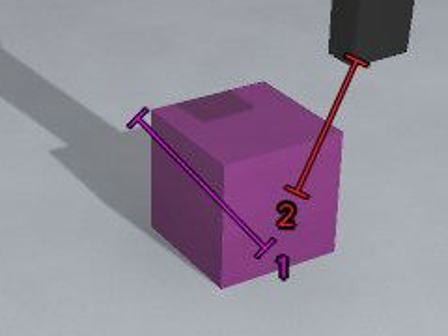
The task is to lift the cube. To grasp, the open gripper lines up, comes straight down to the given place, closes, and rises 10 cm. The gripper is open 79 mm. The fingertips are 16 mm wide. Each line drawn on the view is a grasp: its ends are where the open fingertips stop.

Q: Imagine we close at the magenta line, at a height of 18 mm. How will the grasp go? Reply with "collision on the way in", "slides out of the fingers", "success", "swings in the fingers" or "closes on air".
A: success
